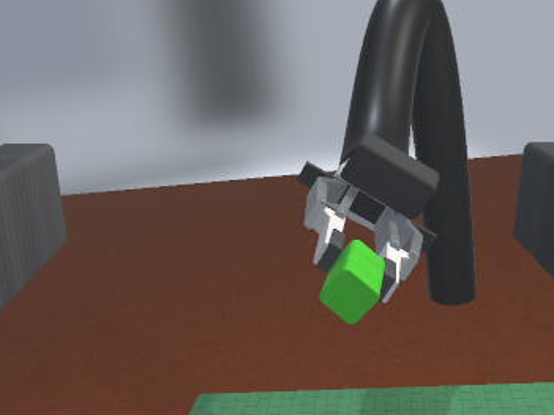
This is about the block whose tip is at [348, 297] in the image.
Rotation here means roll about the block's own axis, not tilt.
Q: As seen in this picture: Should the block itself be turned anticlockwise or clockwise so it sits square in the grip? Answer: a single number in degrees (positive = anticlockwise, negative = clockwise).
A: 10
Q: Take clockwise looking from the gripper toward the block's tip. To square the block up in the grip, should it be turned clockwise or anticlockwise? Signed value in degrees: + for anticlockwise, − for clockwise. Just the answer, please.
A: -10
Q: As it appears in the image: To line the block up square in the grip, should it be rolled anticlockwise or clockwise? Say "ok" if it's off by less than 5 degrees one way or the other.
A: anticlockwise
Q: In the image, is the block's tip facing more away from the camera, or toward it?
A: toward
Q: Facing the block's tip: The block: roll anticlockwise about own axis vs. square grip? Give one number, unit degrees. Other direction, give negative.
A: -10
